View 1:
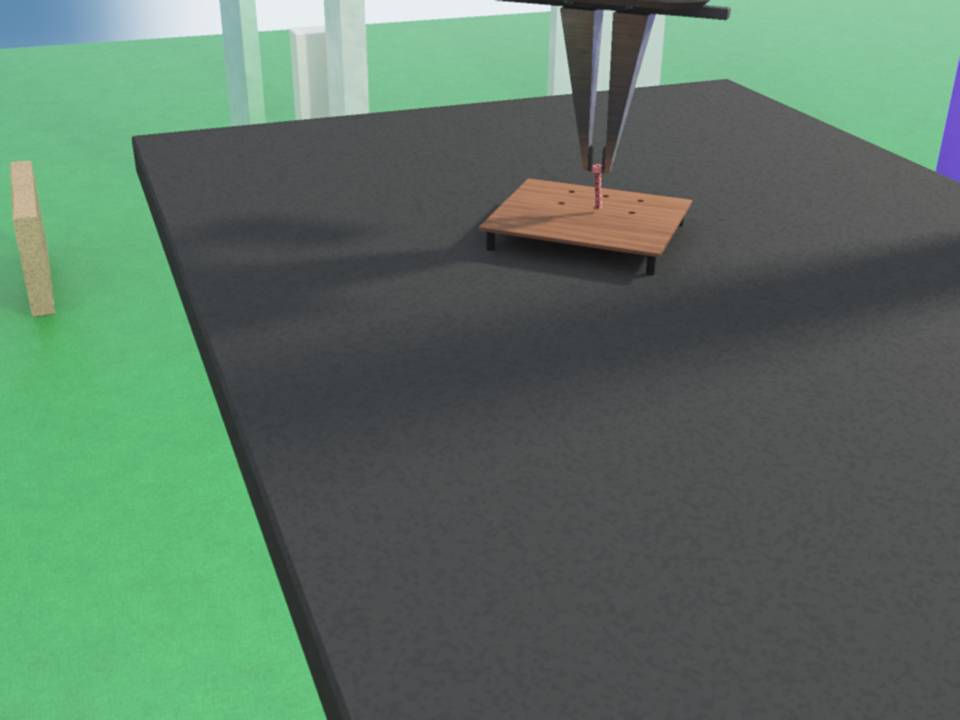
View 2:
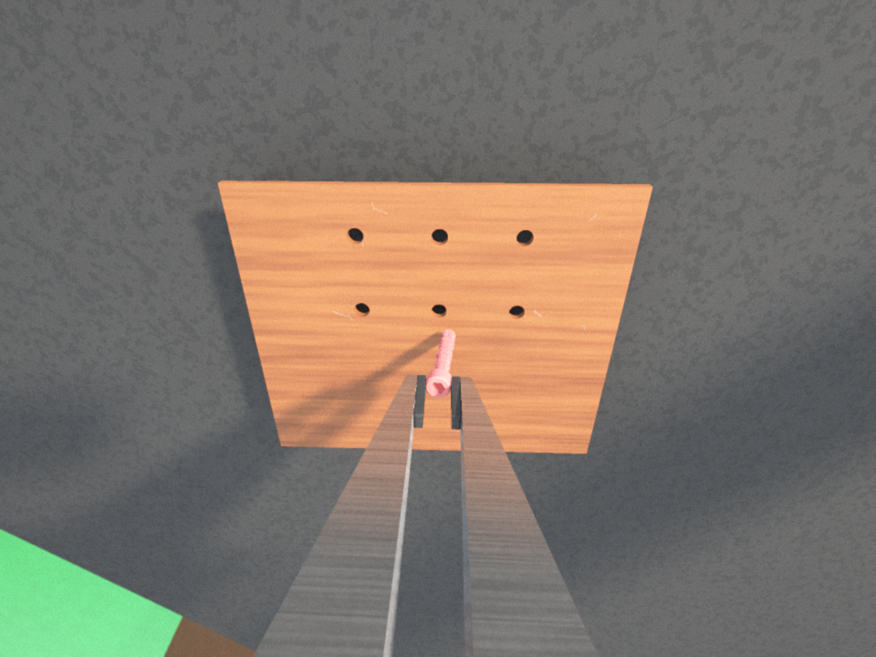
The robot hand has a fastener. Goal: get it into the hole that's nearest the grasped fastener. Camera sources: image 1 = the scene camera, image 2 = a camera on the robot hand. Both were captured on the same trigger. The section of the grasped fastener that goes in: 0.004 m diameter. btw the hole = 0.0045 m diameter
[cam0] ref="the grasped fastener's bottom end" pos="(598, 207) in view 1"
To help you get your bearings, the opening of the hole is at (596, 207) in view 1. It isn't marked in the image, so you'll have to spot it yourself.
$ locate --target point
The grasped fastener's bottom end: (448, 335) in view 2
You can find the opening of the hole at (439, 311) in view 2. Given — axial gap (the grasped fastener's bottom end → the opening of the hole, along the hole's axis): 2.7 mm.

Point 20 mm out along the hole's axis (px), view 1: (598, 176)
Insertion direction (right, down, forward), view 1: [-0.01, 0.88, 0.48]
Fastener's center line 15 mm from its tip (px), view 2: (442, 363)
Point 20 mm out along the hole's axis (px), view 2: (437, 350)
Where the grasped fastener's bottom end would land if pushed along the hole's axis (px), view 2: (448, 330)
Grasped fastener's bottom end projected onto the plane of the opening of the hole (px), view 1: (598, 212)

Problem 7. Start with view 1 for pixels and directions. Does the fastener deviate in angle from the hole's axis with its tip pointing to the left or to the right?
Right

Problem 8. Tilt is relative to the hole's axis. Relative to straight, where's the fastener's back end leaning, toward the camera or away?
It's leaning away from the camera.

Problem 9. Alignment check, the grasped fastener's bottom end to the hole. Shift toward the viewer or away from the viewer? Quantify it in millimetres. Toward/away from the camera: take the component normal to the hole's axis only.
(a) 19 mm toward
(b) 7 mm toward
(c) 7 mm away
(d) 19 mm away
c

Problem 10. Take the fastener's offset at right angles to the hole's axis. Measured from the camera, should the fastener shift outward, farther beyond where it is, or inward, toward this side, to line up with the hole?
Outward
